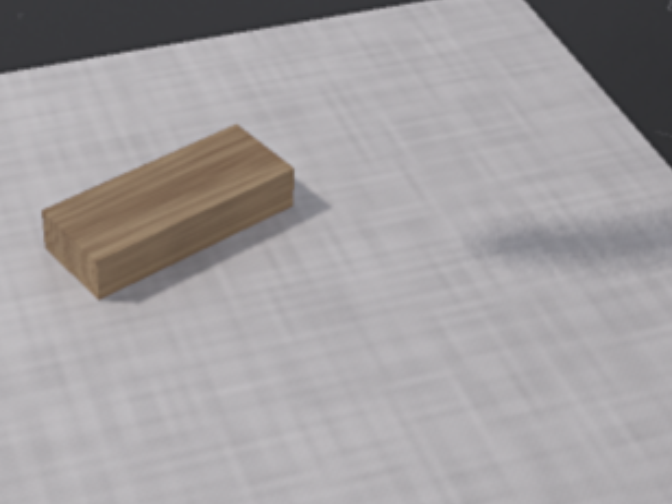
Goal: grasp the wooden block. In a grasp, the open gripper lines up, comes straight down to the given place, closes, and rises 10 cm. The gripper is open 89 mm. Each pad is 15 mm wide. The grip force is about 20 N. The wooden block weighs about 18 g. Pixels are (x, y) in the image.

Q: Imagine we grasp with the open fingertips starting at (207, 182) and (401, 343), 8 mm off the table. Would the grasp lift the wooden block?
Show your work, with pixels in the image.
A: Way in: a finger hits the wooden block at (214, 147).
Answer: No
